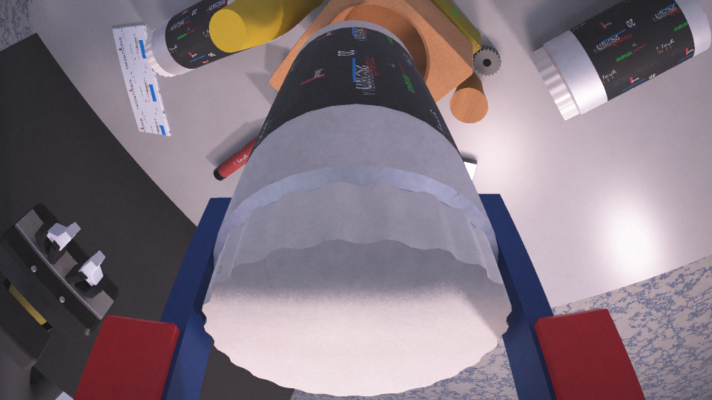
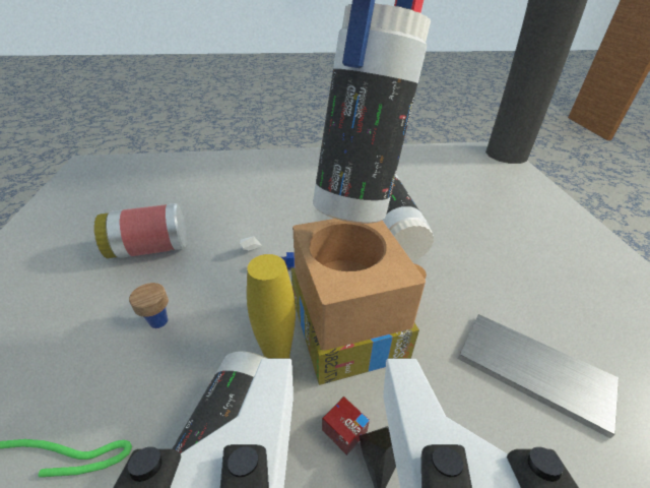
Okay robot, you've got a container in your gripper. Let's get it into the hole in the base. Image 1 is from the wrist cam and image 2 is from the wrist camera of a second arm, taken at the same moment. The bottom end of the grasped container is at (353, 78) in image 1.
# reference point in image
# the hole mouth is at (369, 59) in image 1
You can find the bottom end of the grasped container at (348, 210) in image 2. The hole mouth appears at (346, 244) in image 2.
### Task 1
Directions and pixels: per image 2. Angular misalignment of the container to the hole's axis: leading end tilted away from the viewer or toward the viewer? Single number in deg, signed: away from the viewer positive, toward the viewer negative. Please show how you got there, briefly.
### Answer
If it were straight, the container would be seen about 56° from end-on
It's seen about 73° from end-on
Its tail end leans 73 - 56 = 17° away from the viewer, so its leading end points toward the viewer
So: -17
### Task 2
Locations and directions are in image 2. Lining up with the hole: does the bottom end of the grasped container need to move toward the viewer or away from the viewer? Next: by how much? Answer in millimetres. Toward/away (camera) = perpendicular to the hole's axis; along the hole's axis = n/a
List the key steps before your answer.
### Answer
Image 2: leading end at (348, 210), hole at (346, 244)
Image 1: leading end at (353, 78), hole at (369, 59)
Let g be the gap along the axis, d the offset away from image 2's camera, and s the offset to the right in image 2
s ≈ -0.2 mm
In image 2 it looks 27.1 mm out along the axis: 0.77 g + 0.63 d = 27.1
In image 1 it looks 12.1 mm out along the axis: 0.39 g - 0.84 d + 0.36 s = 12.1
Solving: g = 34.1 mm, d = 1.3 mm
So: toward, 1.3 mm
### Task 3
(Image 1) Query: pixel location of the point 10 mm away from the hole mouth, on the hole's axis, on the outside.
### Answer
(364, 65)
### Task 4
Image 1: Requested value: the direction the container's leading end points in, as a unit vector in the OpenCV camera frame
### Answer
[-0.01, -0.63, 0.78]
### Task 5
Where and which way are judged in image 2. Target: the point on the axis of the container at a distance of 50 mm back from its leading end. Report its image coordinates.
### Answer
(361, 147)
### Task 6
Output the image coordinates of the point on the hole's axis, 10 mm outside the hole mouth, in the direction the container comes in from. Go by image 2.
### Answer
(347, 234)
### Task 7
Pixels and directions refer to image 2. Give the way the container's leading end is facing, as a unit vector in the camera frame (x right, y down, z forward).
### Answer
[-0.16, 0.90, 0.40]
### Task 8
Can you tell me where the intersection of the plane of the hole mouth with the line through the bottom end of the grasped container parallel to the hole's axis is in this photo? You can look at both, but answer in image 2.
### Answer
(346, 243)
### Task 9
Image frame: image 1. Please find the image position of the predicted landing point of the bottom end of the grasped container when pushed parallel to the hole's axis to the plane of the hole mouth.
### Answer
(371, 58)
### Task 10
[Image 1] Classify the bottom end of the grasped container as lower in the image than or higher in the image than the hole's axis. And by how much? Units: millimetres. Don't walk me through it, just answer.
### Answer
higher, 0.8 mm
